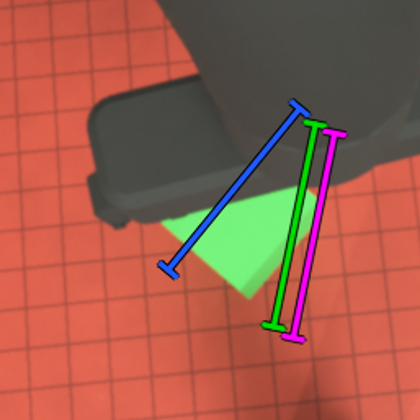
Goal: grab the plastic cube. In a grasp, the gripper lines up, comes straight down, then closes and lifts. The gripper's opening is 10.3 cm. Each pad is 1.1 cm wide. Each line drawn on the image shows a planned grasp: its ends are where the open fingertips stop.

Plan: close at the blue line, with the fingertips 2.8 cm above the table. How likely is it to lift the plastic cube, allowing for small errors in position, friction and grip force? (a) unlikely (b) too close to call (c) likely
c
